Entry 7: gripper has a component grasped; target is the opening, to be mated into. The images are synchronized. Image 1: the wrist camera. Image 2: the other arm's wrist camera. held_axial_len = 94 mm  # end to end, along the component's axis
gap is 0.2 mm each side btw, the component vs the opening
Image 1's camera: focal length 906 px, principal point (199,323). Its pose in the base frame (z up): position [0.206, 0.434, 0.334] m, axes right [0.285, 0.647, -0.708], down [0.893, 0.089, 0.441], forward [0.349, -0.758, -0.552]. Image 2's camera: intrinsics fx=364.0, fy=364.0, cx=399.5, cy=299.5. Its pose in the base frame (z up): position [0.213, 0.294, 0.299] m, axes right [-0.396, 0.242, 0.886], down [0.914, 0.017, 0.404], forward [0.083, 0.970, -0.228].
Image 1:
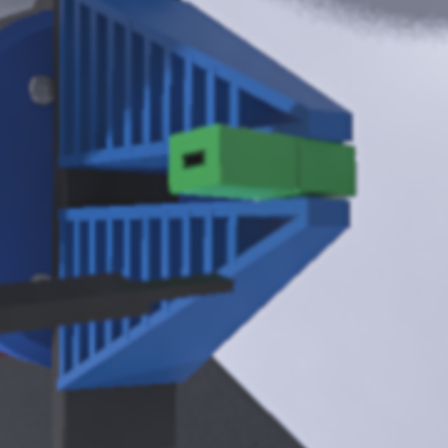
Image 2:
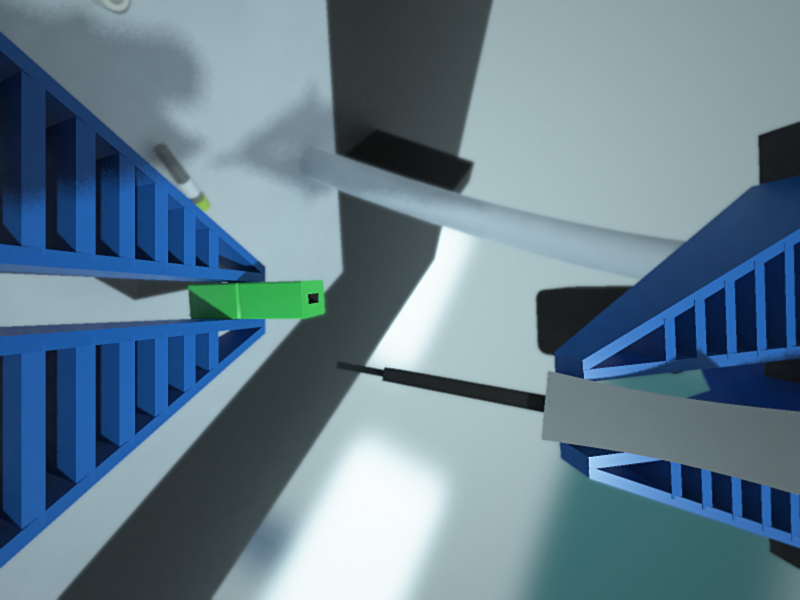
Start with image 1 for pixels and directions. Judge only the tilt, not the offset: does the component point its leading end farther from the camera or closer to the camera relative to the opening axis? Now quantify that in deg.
8.6° closer
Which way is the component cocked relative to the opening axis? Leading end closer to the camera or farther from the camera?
closer
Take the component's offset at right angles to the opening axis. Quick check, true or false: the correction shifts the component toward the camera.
False
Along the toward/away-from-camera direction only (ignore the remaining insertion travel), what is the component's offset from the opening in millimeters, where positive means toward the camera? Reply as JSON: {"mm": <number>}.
{"mm": 8.7}
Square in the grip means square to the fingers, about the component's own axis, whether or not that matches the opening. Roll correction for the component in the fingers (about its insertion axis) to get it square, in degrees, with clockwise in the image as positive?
-17.9°
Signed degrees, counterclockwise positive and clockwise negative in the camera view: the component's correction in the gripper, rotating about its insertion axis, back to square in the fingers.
17.9°
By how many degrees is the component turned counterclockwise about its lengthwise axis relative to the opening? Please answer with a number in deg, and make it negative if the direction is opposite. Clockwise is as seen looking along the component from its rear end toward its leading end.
-16.8
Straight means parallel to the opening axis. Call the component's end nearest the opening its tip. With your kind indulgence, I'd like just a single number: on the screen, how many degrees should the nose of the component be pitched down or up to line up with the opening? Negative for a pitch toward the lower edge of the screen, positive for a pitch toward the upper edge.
-6.5°
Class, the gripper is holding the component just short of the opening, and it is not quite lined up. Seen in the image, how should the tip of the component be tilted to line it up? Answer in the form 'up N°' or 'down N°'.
down 6.5°
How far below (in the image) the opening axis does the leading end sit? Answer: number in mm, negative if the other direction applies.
13.1
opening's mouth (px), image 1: (193,159)
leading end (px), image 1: (225,281)
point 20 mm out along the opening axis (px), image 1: (38,141)
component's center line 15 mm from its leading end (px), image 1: (97,296)
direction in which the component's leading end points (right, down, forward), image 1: [0.85, -0.12, 0.51]
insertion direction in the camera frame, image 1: [0.76, -0.03, 0.65]
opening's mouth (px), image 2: (313,298)
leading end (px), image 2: (341,365)
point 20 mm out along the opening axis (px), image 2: (421,296)
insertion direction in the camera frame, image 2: [-0.97, 0.01, 0.24]
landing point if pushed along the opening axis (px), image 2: (332,364)
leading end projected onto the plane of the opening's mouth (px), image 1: (238,281)
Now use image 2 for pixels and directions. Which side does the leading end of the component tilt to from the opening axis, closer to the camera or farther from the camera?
farther
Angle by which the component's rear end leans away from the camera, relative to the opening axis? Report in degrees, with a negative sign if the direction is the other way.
-8.3
